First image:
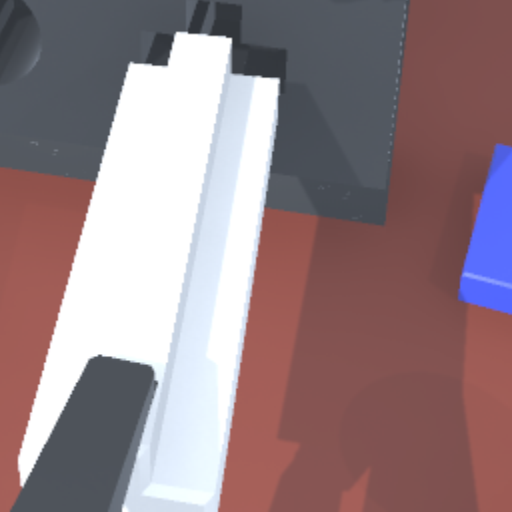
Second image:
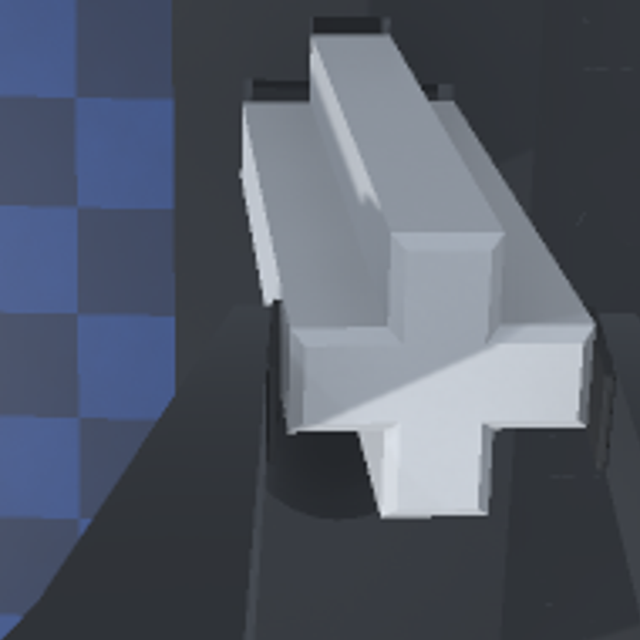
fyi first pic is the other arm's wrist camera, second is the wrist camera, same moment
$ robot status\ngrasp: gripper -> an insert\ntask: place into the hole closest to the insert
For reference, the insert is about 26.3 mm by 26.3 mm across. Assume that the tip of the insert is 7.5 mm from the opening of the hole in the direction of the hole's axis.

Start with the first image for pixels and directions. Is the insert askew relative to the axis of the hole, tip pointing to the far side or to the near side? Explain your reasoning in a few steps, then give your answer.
If it were straight, the insert would be seen about 39° from end-on
It's seen about 44° from end-on
Its rear end leans 44 - 39 = 5° to the far side, so its tip points to the near side
Final answer: near side
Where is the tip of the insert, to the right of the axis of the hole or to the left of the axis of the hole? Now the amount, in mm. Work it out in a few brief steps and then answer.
Tip at (204, 86), hole at (212, 62)
Gap along the axis ≈ 7.5 mm
Pushed straight in, it lands at (212, 61)
Its miss has a component of 0.5 px left
Scale that way ≈ 5.53 px/mm
Offset = 0.5 / 5.53 = 0.1 mm
Final answer: left, 0.1 mm
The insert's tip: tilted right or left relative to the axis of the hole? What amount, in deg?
left, 3°
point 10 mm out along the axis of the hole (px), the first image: (202, 95)
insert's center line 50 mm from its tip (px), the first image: (156, 312)
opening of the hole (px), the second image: (347, 119)
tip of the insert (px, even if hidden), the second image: (346, 137)
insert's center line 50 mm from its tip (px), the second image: (396, 265)
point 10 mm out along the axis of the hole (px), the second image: (347, 142)
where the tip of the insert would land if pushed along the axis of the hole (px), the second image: (346, 120)
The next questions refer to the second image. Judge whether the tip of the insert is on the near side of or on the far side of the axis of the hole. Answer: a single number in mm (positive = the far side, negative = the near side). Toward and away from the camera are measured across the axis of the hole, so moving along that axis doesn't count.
0.1
